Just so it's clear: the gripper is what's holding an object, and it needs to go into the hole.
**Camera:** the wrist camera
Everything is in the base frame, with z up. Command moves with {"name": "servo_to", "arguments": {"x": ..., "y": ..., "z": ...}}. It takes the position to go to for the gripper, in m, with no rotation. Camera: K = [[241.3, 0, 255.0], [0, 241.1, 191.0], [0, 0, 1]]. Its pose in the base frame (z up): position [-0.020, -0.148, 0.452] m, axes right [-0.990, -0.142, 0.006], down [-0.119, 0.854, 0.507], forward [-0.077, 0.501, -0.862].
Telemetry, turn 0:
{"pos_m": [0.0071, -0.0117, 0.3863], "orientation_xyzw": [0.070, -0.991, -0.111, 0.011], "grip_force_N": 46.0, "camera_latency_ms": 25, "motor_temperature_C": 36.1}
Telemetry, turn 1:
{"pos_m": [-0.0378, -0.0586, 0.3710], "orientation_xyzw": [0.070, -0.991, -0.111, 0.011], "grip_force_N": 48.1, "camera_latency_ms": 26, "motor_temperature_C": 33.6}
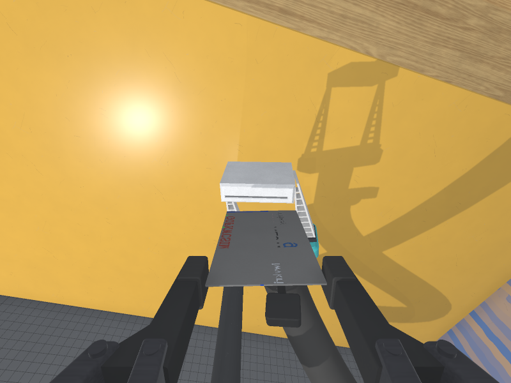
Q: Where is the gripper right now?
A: [-0.0378, -0.0586, 0.3710]
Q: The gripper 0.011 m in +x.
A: {"name": "servo_to", "arguments": {"x": -0.0268, "y": -0.0586, "z": 0.3710}}
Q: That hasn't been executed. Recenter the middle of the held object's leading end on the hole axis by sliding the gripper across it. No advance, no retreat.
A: {"name": "servo_to", "arguments": {"x": -0.0330, "y": -0.0550, "z": 0.3707}}
